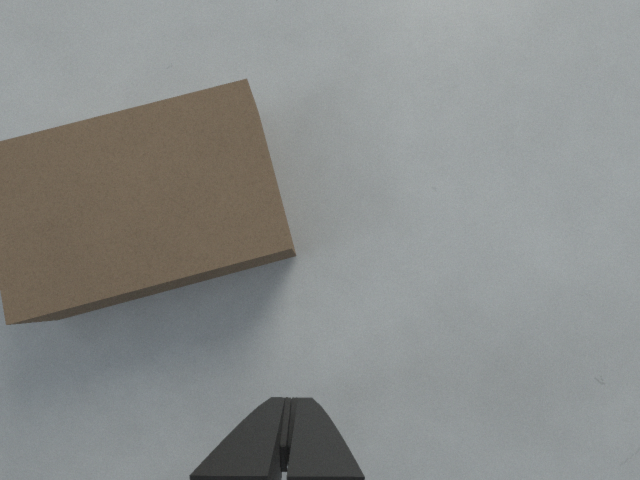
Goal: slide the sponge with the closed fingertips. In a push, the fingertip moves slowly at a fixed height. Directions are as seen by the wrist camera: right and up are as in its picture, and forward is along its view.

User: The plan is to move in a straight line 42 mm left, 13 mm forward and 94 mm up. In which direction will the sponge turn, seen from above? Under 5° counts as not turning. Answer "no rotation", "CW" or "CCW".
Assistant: CCW
